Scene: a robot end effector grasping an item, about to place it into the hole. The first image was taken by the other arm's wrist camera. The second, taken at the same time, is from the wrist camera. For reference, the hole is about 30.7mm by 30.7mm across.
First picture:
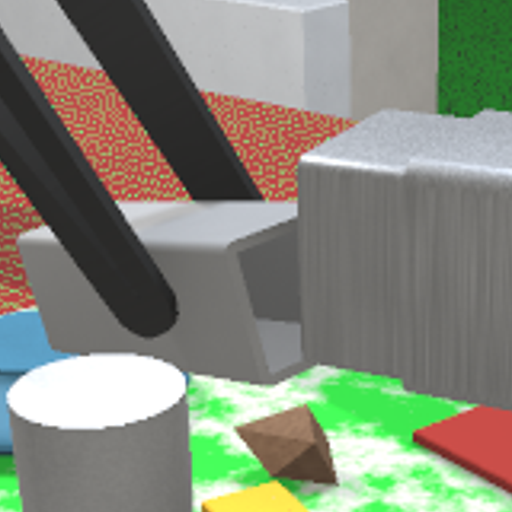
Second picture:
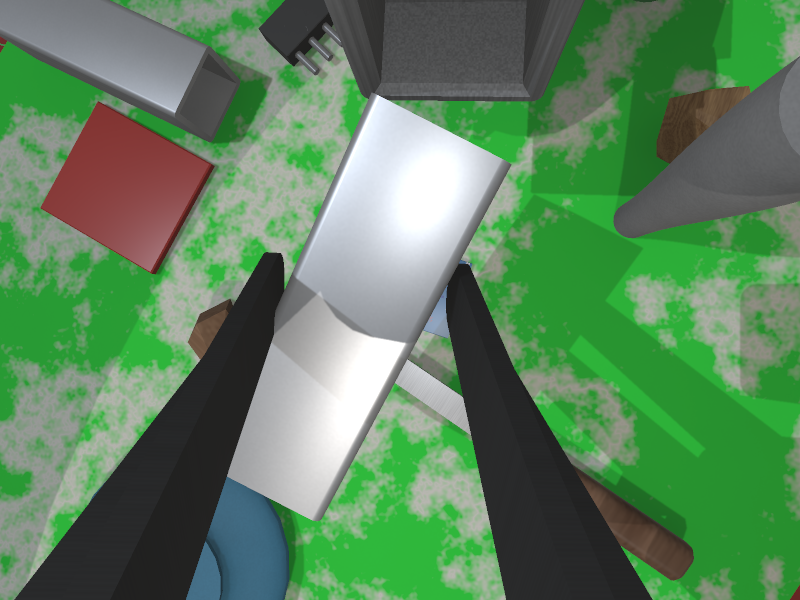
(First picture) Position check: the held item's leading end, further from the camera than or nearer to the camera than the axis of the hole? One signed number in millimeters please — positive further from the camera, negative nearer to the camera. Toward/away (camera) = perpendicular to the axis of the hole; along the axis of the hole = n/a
6
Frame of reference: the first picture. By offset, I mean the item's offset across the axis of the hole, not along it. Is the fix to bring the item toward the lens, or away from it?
Toward the lens, 6 mm.
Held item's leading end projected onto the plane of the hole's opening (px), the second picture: (446,90)
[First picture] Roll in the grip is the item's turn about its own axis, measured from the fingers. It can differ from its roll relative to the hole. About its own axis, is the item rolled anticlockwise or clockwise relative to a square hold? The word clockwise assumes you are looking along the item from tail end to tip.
Anticlockwise
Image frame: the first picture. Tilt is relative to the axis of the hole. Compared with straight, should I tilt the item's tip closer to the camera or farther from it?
Farther from the camera.
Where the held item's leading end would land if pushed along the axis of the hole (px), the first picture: (348,300)
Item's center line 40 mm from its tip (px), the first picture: (196,284)
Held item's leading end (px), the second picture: (443,135)
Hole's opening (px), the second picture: (451,55)
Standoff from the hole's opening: 10 mm
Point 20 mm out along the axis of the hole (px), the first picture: (253,218)
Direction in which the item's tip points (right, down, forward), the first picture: [0.66, 0.10, -0.75]
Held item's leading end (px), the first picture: (304,293)
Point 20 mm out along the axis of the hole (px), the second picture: (445,161)
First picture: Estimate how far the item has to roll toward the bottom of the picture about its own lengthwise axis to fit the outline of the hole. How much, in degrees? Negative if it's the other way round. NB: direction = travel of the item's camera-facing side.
-2
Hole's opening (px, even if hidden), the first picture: (345,232)
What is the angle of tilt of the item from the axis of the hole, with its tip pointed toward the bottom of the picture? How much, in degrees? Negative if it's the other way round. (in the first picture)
-4
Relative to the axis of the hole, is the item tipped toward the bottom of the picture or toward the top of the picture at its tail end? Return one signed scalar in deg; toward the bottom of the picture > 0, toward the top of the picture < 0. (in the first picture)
4
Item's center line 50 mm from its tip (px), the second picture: (347,330)
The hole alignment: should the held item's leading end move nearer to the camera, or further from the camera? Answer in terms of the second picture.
Nearer
